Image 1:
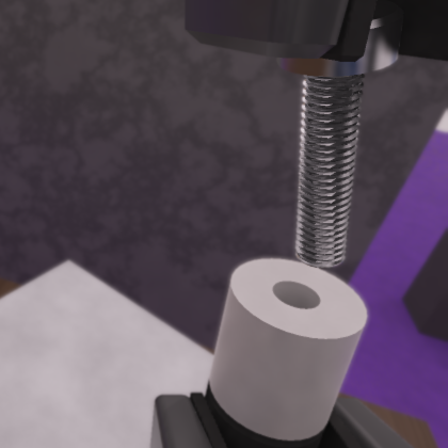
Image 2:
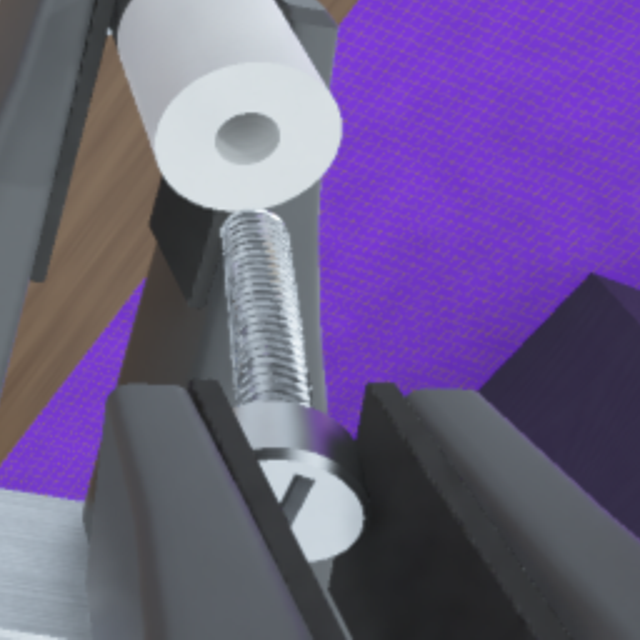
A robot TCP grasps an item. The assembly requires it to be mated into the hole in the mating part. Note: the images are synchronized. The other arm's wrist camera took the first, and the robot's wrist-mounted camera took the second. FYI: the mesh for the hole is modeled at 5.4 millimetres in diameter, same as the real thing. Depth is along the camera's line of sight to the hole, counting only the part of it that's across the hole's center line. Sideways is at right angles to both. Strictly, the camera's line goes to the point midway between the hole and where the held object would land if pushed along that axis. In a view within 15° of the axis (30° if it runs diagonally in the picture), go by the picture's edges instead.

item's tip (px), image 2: (254, 231)
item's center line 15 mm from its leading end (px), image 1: (329, 132)

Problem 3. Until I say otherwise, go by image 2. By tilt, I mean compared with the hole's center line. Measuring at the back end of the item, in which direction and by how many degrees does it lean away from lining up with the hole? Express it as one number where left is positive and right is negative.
+10°

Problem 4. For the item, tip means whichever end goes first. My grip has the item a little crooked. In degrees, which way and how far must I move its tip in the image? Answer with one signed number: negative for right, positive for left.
10°
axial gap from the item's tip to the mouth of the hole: 8 mm
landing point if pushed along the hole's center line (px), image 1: (301, 312)
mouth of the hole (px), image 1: (296, 294)
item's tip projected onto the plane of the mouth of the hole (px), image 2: (226, 168)

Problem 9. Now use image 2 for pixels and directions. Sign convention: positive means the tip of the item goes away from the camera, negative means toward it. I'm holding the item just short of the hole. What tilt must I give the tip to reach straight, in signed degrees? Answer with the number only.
-6

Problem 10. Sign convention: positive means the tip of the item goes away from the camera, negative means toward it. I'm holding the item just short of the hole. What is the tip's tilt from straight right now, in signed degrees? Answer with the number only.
6
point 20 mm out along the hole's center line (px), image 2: (329, 310)

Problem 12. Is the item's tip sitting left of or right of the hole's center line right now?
left
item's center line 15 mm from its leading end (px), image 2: (270, 371)
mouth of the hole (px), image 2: (247, 139)
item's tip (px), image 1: (319, 255)

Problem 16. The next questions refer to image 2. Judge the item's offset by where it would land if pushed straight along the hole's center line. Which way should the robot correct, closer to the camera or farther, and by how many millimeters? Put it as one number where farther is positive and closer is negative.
-2 mm
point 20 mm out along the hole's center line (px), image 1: (341, 143)
